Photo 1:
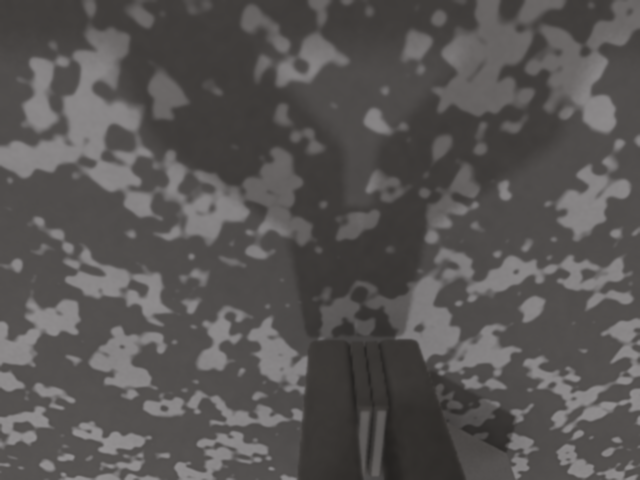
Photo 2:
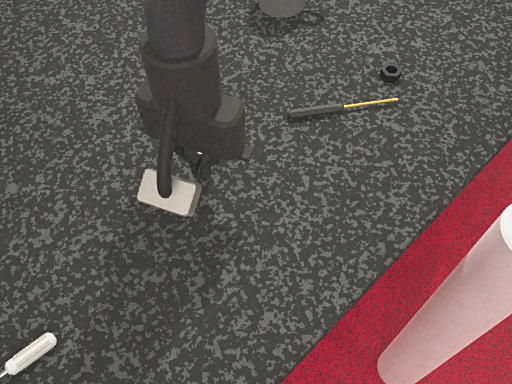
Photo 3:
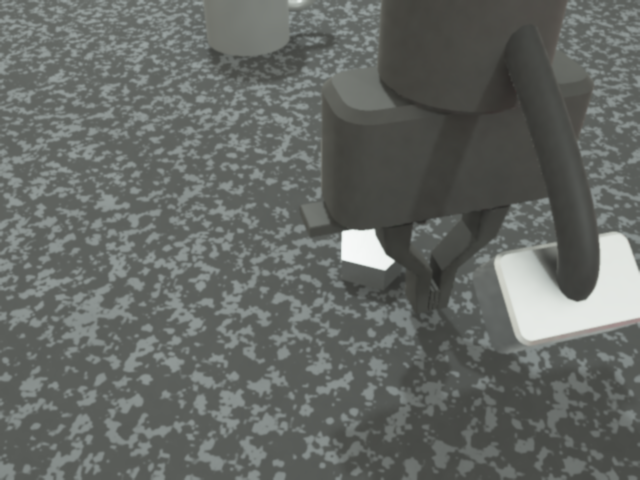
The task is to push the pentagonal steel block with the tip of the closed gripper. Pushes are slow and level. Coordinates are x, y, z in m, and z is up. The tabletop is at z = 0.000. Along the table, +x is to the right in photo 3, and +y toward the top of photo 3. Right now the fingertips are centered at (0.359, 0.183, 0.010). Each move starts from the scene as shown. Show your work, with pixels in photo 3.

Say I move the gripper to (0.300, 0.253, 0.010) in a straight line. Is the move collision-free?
Path of the gripper's tip: (426, 299) to (315, 216)
Height above the table: 0.010 m to 0.010 m
After 0.016 m, a finger hits the pentagonal steel block at (384, 269).
Answer: No.

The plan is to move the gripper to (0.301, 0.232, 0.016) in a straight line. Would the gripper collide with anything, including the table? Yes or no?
Path of the gripper's tip: (426, 299) to (317, 230)
Height above the table: 0.010 m to 0.016 m
After 0.018 m, a finger hits the pentagonal steel block at (384, 275).
Answer: Yes

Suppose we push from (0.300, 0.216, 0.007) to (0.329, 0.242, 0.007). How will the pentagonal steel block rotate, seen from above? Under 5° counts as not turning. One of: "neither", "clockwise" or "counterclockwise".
Center of mass: (371, 255)
Path: (315, 260) to (363, 231)
Looking along the push, its line passes 0.019 m left of the center of mass.
Pushing on the left turns it clockwise.
Answer: clockwise
